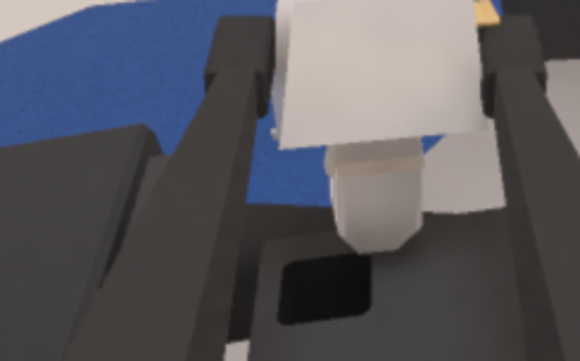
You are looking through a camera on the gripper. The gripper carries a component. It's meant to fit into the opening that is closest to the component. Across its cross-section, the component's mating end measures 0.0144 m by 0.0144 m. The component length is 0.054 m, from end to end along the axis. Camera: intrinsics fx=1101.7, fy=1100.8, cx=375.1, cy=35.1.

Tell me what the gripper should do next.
Tilt the component's rear end 10° left, pivoting on its tip. Roll it 9° clockwise, as seen from its rear end. Shift the component 11 mm left and 6 mm closer to the camera. Then push it straight in.

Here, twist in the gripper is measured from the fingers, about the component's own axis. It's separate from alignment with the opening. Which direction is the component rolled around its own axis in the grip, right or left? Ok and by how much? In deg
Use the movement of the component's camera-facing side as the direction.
Right, 9°

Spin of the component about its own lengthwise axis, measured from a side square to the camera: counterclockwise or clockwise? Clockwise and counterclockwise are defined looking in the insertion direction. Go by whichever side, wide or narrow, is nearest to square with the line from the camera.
Counterclockwise
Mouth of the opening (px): [325, 287]
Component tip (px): [374, 237]
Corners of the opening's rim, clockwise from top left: [282, 262], [371, 249], [371, 314], [275, 327]
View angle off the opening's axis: 49°
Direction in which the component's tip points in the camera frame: [0.00, 0.87, 0.49]
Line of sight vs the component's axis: 50°
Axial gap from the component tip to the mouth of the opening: 3 mm
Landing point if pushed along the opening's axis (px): [377, 250]
